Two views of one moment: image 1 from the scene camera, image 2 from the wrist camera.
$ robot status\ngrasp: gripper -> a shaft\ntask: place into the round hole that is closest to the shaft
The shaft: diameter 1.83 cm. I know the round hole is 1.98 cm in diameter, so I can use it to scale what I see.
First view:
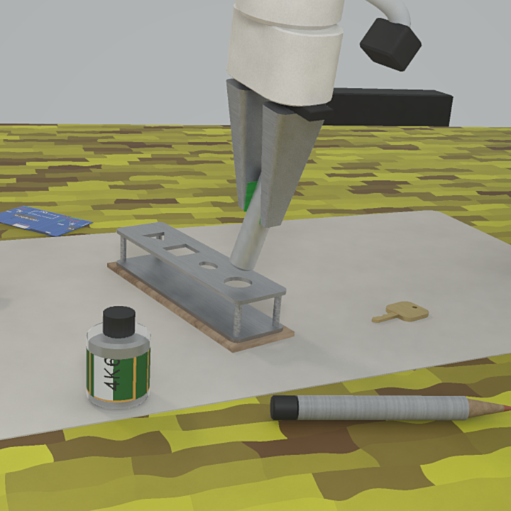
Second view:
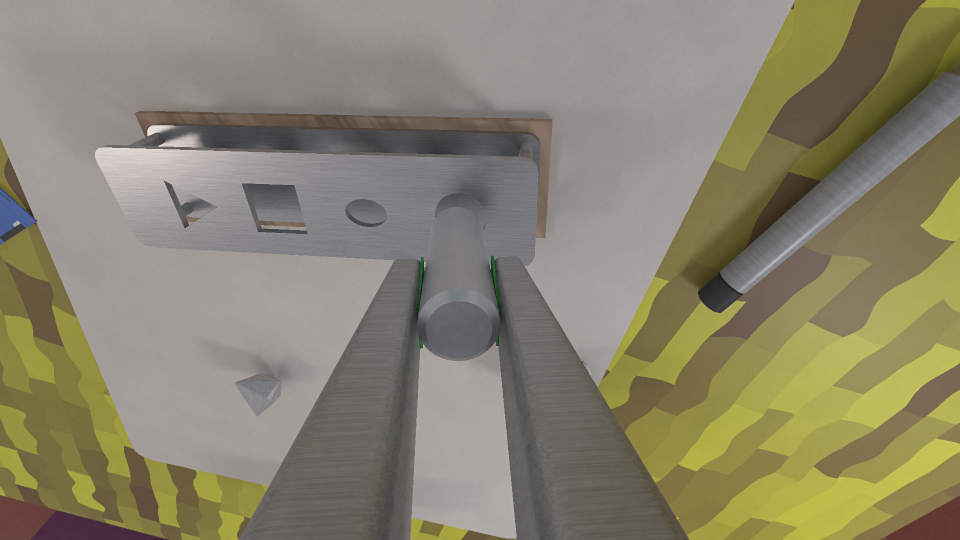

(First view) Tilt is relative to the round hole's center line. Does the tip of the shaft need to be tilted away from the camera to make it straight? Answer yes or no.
no

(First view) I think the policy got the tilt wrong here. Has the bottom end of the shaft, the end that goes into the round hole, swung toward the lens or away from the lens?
away

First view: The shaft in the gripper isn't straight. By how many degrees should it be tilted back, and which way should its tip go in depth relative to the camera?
2°, tip toward the camera

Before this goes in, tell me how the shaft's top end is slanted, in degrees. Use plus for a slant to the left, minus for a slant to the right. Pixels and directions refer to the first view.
-15°

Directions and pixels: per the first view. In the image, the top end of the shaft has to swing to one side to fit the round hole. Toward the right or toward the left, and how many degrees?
Toward the left, 15°

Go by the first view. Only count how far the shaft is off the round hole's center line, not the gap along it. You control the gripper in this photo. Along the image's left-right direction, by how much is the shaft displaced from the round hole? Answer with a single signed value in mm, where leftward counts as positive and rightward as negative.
-1.3 mm

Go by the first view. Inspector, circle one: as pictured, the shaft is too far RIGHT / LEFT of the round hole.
Right

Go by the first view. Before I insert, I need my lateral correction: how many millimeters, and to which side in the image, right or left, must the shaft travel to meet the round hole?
1.3 mm, left
